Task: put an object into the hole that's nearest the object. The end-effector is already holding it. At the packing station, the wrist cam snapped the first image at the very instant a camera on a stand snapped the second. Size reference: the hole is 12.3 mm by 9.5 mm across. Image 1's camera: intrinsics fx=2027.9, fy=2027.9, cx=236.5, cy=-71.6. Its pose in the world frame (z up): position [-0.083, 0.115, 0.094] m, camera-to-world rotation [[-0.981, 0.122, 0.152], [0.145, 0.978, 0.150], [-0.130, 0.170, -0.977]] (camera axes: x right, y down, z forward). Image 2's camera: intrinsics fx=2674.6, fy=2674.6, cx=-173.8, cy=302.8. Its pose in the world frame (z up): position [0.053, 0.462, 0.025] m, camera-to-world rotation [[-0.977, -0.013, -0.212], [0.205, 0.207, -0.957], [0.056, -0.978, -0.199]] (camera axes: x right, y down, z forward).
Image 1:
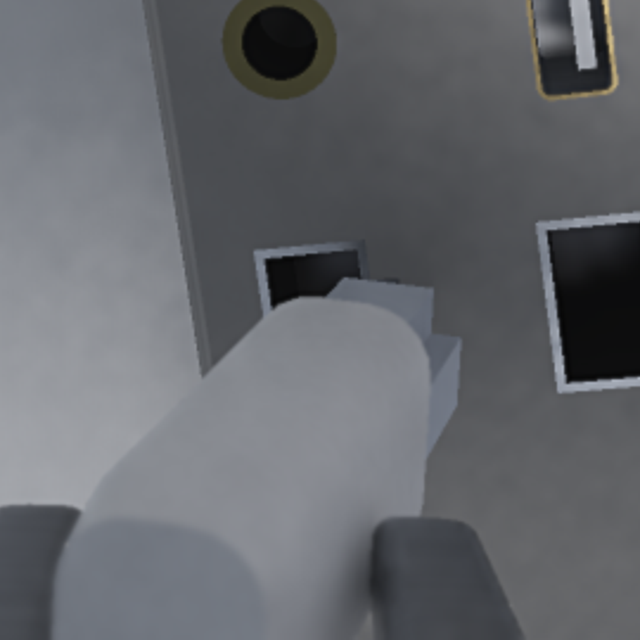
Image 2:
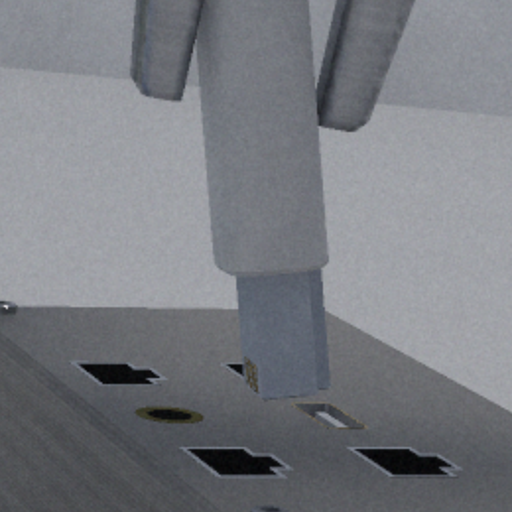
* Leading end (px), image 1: [384, 360]
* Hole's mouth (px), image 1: [321, 329]
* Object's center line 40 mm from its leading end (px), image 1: [230, 570]
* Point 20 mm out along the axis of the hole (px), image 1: [294, 436]
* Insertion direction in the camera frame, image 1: [0.13, -0.17, 0.98]
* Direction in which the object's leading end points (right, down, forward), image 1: [0.28, -0.08, 0.96]
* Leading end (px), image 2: [280, 390]
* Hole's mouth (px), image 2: [232, 462]
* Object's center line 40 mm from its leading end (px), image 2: [253, 56]
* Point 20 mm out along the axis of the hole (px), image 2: [246, 298]
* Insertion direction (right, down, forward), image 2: [-0.06, 0.98, 0.20]
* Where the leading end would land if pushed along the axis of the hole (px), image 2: [274, 461]
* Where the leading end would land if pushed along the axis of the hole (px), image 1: [391, 317]
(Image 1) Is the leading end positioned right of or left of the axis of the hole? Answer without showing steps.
Right
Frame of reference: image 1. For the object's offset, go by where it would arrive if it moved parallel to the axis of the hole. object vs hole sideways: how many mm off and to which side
5.1 mm, right
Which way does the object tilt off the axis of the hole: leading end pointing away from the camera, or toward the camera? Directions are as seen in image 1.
Away
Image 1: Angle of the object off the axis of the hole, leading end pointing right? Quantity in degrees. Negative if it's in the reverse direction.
9
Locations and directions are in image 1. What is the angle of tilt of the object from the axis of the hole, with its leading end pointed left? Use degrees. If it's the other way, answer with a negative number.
-9
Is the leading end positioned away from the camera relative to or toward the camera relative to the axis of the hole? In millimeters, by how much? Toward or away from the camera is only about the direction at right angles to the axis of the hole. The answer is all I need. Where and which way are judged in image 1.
Toward, 2.2 mm
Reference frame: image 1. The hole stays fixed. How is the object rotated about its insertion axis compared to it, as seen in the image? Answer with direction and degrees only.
clockwise 10 degrees
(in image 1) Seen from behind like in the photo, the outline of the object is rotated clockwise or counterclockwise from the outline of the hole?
clockwise
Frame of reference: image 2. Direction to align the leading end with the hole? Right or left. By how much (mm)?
Left, 5.0 mm
